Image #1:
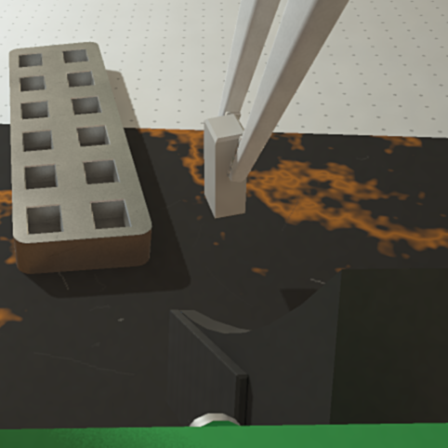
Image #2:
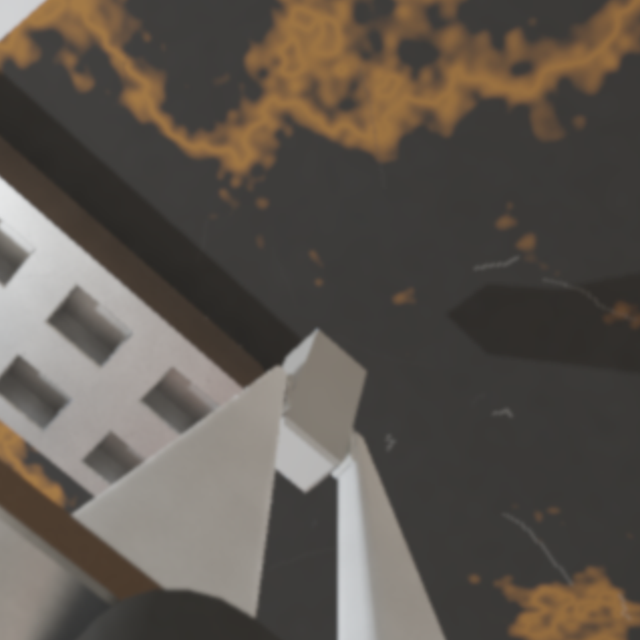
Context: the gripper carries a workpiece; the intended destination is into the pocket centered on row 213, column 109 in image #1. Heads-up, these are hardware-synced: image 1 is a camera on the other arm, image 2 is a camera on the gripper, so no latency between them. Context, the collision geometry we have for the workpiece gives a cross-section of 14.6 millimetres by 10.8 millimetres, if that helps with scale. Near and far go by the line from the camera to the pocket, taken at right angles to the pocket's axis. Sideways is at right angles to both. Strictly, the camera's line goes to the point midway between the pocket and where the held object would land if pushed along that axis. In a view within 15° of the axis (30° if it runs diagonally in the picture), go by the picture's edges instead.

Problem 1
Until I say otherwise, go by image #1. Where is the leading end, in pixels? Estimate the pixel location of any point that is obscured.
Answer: [224, 205]
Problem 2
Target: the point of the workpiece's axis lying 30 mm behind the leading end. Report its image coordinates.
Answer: [225, 138]
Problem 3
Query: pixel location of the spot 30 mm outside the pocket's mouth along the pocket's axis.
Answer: [111, 151]
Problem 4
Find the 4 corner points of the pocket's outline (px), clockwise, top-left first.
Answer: [90, 202], [123, 199], [130, 225], [95, 228]
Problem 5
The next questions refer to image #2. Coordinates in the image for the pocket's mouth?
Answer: [182, 407]
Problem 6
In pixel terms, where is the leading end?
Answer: [327, 362]
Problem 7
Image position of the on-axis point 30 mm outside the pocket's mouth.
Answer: [145, 471]
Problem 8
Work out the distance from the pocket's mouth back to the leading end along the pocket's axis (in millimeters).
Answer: 11.0 mm
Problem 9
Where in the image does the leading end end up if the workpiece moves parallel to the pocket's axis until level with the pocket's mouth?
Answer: [332, 342]
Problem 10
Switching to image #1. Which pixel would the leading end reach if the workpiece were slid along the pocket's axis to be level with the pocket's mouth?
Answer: [220, 227]
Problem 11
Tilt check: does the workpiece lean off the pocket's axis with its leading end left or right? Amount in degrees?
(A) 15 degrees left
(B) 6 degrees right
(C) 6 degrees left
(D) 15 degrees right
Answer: B
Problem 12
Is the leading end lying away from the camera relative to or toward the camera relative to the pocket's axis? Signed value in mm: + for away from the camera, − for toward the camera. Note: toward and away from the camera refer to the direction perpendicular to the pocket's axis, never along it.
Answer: -3.7
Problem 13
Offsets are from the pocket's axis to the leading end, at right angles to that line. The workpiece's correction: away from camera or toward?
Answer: Away from the camera.
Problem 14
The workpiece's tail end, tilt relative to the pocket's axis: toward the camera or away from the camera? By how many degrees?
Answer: Toward, 3 degrees
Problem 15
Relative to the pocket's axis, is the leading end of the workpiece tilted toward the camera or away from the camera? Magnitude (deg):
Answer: Away, 3 degrees
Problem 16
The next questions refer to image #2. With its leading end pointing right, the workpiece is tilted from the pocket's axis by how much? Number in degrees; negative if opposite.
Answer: 1
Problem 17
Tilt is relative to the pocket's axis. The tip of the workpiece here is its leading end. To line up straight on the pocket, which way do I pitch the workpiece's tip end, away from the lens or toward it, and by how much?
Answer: Away from the lens, 7°
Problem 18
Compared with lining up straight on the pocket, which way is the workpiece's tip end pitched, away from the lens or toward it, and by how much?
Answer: Toward the lens, 7°
